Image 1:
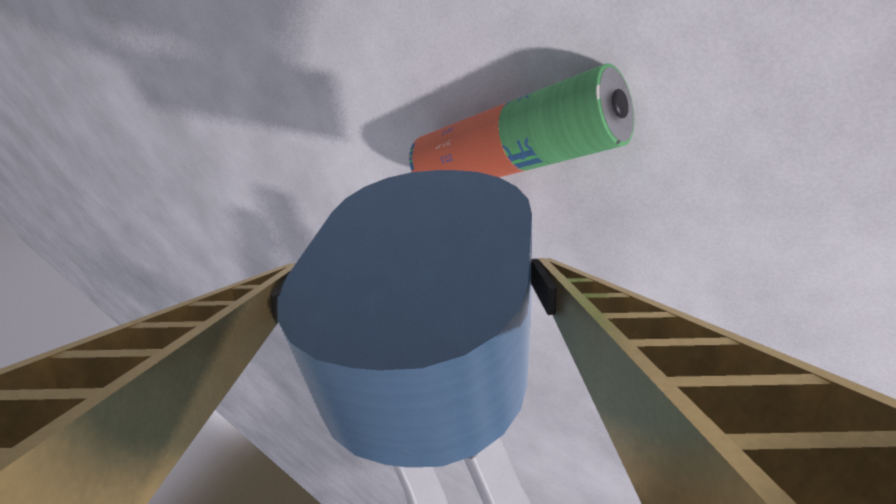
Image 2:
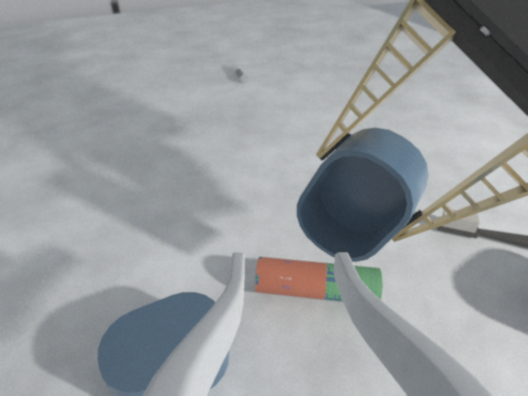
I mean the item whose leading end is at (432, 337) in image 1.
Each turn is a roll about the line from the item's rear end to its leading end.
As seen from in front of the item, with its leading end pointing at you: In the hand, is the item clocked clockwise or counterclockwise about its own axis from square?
counterclockwise
